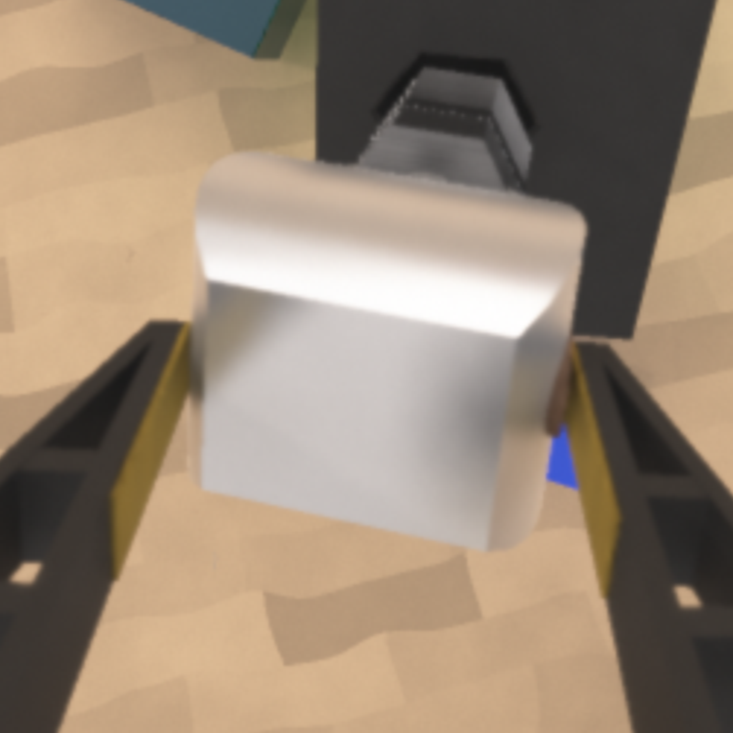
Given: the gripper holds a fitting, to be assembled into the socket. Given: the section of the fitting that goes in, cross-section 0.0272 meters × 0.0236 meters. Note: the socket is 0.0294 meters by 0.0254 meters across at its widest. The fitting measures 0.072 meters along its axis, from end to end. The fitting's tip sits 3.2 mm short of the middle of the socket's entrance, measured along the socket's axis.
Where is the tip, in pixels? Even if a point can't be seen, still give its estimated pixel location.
[456, 132]
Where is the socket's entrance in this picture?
[455, 119]
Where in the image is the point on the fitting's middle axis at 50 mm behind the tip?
[396, 293]
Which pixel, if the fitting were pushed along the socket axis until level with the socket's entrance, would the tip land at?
[457, 121]
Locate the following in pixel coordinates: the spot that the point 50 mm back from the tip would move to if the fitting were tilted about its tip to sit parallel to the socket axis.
[443, 363]
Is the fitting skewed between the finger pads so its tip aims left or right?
right
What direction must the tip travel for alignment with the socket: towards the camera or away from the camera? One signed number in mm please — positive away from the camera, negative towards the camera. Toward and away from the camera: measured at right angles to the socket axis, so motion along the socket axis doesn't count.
-1
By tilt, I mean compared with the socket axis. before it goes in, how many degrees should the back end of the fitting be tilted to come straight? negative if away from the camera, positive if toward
-12°
